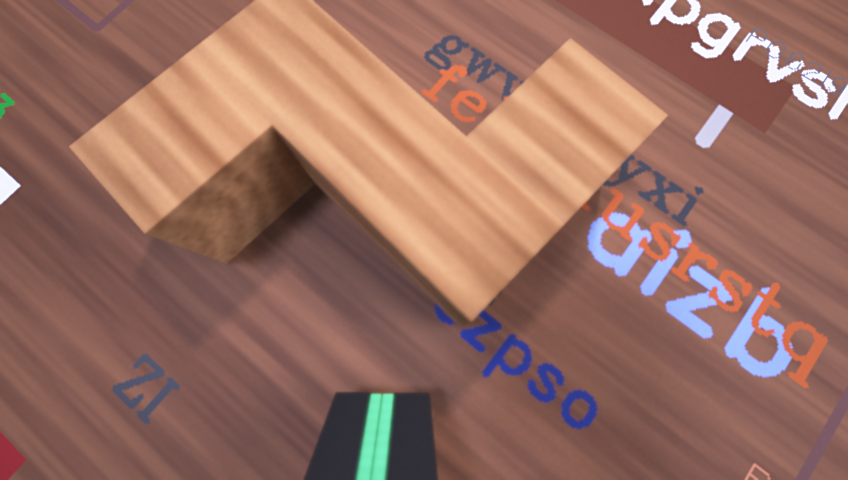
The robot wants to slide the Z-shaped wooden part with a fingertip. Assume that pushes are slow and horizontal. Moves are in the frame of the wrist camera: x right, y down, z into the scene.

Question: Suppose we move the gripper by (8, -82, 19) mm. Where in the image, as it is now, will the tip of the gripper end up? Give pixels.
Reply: (419, 83)

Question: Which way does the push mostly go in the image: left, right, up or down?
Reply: up

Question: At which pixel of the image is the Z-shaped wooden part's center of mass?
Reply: (378, 164)

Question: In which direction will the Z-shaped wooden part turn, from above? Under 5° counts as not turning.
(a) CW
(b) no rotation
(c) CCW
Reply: c
